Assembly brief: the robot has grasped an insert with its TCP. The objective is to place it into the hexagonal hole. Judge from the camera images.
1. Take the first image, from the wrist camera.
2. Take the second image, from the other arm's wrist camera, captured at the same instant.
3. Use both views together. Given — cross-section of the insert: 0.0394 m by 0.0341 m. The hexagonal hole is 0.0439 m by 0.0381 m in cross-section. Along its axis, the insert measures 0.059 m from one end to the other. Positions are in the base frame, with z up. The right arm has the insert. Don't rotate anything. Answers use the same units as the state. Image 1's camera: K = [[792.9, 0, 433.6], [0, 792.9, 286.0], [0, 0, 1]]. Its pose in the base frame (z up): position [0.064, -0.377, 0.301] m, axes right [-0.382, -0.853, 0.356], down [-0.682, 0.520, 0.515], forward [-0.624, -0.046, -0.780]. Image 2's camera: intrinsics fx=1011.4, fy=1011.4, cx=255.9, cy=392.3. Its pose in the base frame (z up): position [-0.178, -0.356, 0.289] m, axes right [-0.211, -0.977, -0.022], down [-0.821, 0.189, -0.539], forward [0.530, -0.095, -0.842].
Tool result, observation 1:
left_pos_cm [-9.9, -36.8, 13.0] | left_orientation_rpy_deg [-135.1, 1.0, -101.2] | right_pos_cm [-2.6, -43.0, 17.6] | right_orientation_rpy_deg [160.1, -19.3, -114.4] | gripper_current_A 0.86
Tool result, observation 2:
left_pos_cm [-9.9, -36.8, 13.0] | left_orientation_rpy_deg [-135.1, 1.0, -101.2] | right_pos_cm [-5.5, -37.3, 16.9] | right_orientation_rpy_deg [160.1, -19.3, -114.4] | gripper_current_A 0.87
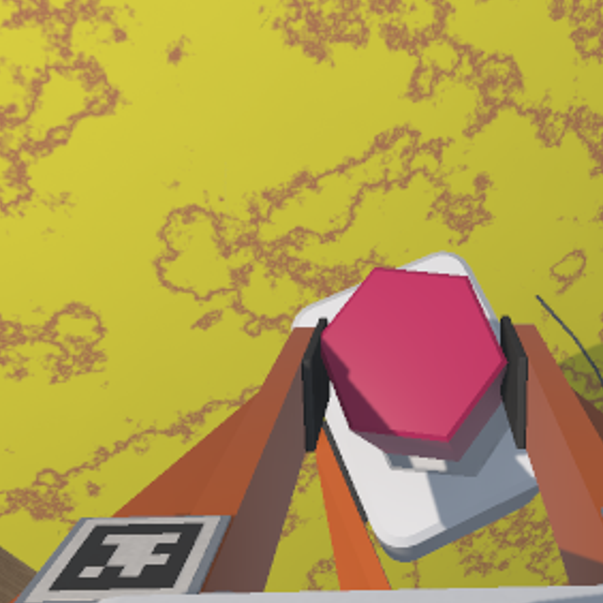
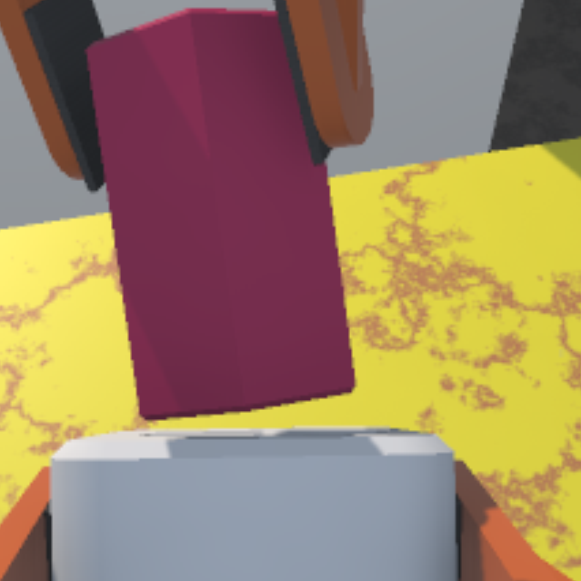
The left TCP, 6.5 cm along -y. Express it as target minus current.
[0.0, -6.5, 0.0]

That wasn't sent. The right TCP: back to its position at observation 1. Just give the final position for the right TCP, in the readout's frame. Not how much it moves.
[-2.6, -43.0, 17.6]
